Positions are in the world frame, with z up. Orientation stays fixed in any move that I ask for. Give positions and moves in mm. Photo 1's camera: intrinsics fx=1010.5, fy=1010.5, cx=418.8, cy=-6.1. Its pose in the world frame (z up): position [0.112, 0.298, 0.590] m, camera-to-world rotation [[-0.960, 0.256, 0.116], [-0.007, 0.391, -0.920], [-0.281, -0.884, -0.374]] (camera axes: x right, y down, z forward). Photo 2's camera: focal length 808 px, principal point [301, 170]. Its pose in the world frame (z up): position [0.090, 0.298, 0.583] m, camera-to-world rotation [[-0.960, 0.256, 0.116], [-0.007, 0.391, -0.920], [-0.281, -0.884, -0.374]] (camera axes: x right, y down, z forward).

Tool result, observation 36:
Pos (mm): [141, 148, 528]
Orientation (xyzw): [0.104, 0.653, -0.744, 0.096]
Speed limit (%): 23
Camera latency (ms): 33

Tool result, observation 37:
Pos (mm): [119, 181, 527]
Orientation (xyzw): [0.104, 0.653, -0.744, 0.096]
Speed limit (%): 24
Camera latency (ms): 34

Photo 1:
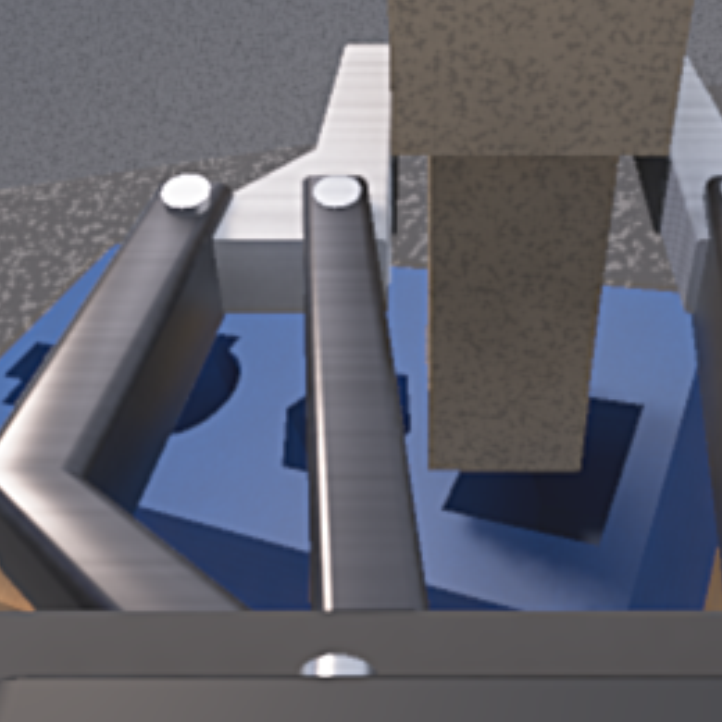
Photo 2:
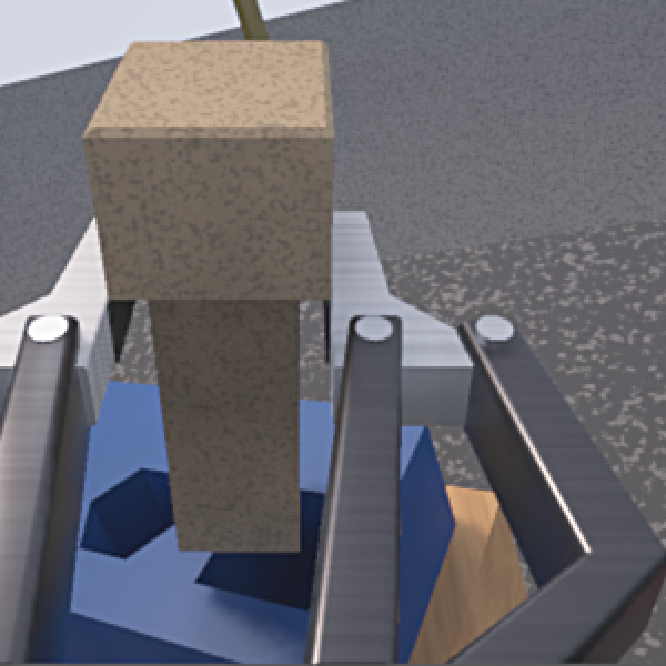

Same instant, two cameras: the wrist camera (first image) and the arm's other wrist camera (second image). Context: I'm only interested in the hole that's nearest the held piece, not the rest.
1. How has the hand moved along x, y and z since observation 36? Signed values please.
[-22, 33, -1]
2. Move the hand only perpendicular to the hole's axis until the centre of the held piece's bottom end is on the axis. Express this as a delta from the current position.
[-5, 3, 0]
